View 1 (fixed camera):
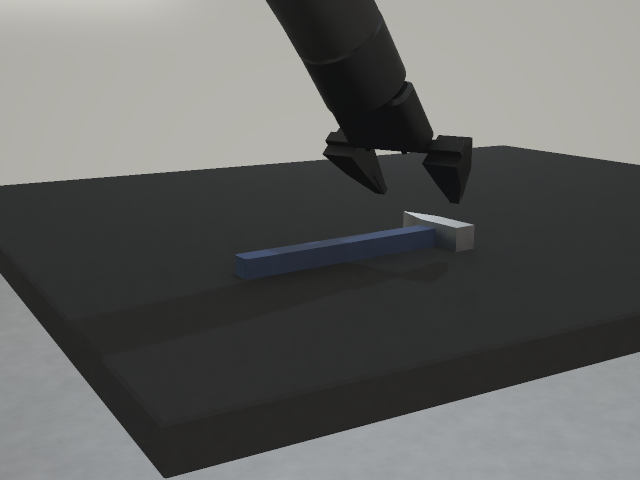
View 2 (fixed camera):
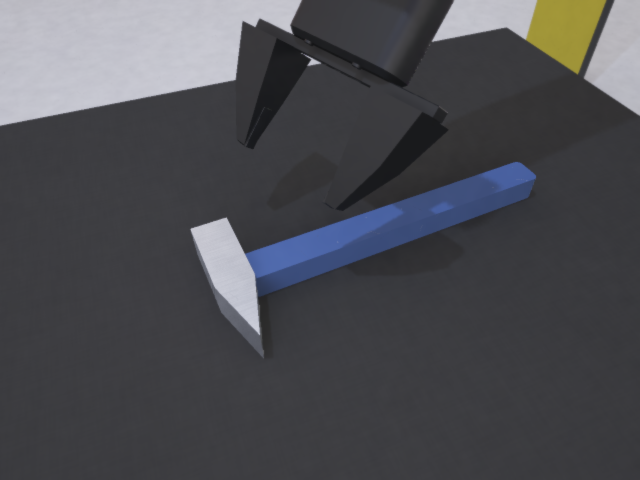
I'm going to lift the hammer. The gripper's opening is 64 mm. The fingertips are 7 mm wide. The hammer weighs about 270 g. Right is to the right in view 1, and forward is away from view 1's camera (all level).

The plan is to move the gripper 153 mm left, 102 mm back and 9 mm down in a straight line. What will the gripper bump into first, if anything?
Nothing
